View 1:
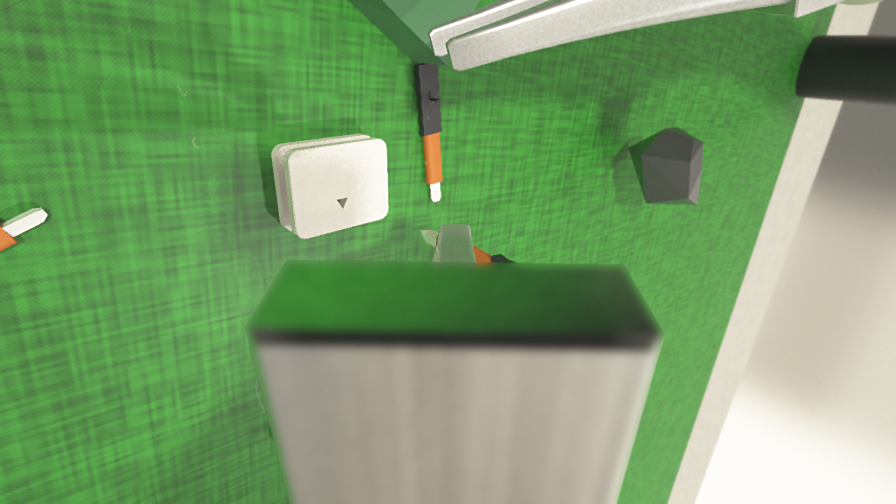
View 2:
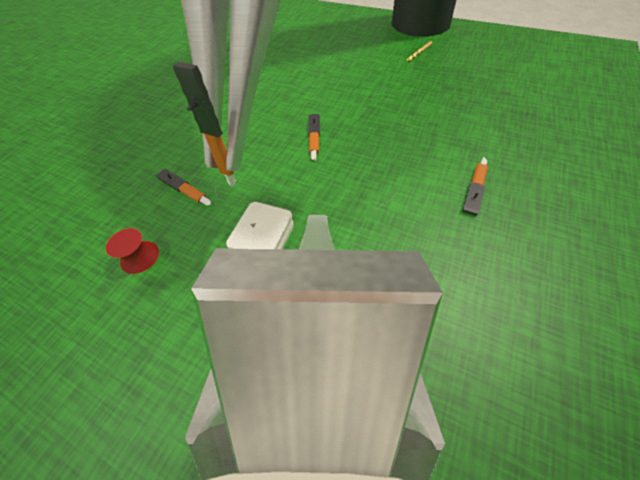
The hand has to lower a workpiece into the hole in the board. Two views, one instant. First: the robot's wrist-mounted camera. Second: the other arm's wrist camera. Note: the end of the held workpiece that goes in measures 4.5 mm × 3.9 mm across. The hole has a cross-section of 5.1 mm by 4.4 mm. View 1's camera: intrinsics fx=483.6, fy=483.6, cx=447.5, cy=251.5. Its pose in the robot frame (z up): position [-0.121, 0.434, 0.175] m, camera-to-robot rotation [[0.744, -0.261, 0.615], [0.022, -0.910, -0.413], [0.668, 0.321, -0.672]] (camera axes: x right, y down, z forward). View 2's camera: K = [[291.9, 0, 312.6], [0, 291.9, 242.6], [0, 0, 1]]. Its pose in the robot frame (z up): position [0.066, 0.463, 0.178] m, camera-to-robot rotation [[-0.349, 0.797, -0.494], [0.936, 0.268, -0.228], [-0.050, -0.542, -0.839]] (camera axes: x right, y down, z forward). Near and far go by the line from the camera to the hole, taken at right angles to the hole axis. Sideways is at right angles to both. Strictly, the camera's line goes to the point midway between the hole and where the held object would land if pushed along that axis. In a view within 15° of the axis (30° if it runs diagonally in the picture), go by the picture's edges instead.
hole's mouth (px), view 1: [342, 202]
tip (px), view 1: [423, 232]
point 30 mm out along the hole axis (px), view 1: [387, 223]
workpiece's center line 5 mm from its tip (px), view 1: [432, 237]
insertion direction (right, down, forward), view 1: [-0.67, -0.32, 0.67]
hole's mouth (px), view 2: [253, 225]
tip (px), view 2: [232, 185]
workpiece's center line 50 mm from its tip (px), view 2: [198, 99]
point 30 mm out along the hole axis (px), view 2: [242, 196]
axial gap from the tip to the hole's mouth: 44.0 mm
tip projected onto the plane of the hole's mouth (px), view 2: [250, 230]
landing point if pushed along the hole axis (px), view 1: [352, 199]
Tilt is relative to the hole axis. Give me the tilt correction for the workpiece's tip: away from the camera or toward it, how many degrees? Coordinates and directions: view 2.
Away from the camera, 4°
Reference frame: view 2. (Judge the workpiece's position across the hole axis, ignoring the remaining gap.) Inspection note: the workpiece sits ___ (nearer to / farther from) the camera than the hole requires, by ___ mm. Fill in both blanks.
Nearer to, 3.4 mm
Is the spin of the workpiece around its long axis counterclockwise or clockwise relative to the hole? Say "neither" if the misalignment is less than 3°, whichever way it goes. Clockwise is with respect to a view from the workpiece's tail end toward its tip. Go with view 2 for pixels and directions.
clockwise
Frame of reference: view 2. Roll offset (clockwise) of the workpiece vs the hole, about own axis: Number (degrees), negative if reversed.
7
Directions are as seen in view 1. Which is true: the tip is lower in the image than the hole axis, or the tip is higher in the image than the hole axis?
higher
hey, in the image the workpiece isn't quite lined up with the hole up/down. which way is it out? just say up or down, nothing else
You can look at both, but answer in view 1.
up
